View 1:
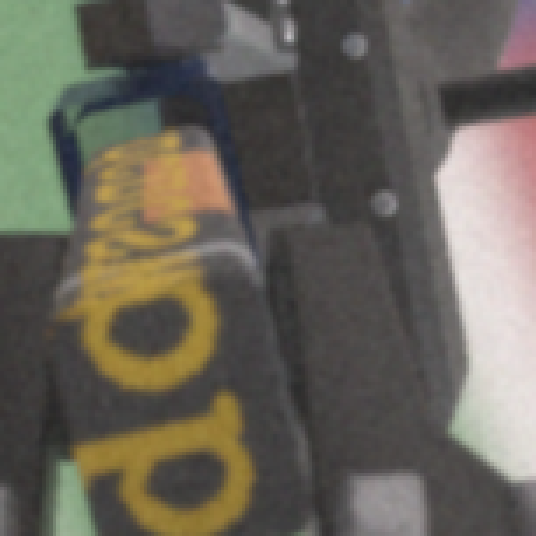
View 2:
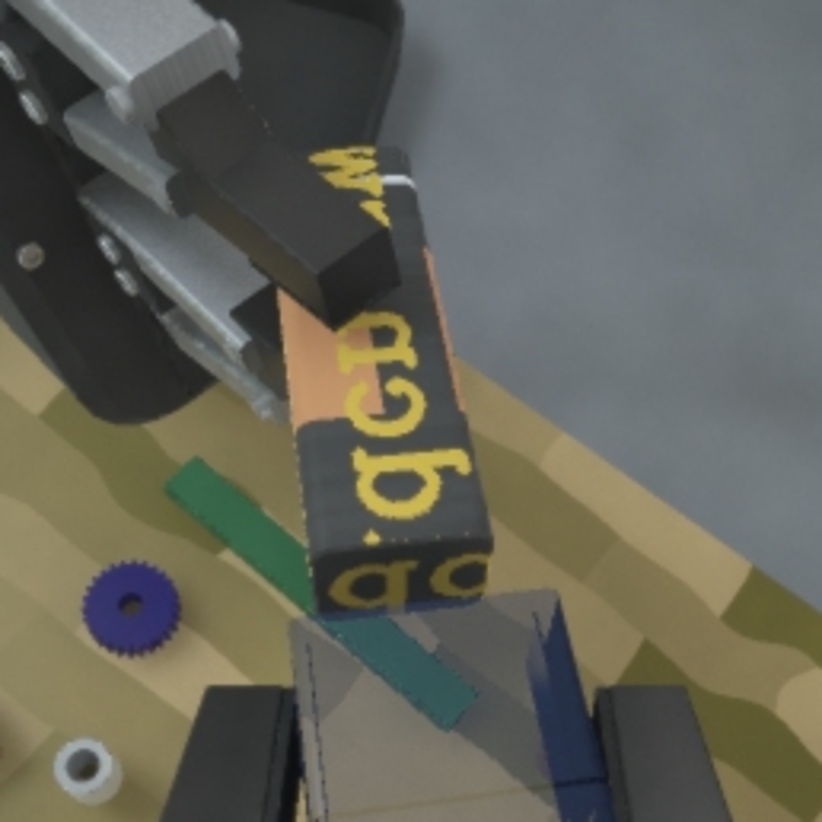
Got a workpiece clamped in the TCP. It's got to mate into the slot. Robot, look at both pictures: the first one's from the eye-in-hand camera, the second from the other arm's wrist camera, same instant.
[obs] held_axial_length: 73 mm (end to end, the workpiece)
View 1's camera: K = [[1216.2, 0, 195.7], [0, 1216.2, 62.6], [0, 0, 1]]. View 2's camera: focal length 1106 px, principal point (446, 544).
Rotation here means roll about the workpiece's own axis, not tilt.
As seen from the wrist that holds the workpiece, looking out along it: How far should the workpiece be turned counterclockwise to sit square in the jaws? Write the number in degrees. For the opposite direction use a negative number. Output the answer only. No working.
-12

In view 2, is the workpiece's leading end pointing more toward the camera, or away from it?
toward
